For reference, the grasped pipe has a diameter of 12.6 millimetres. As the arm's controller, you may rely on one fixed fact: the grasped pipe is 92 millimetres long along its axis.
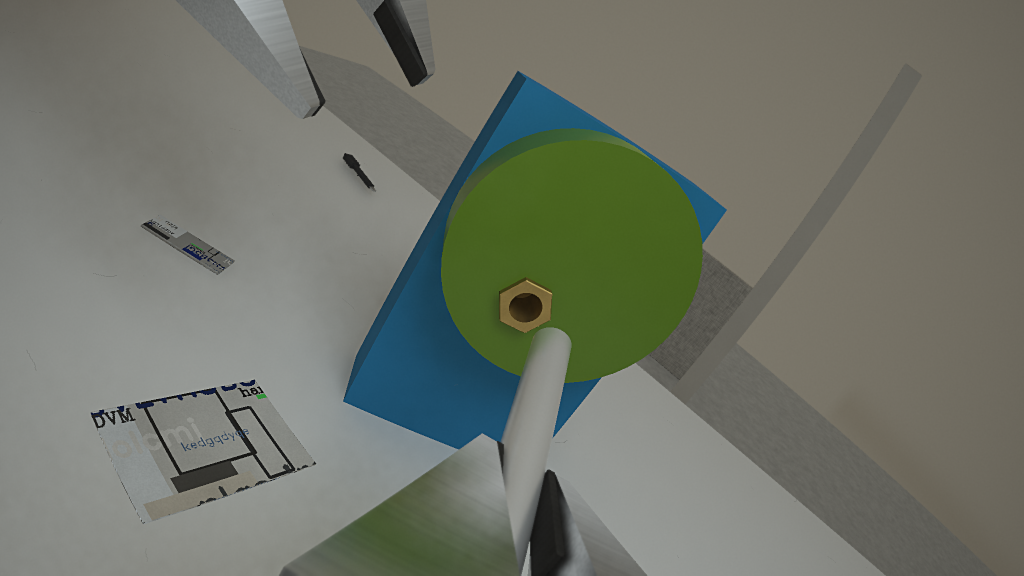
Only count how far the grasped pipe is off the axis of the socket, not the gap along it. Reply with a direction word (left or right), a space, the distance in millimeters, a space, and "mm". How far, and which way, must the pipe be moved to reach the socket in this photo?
left 6 mm

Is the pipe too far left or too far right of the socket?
right

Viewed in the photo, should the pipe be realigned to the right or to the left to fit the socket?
Left

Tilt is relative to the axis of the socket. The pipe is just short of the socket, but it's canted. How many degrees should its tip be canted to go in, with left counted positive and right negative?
+16°

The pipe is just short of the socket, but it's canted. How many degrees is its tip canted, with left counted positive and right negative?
-16°

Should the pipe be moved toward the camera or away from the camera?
away from the camera

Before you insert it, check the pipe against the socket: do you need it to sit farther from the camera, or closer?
Farther
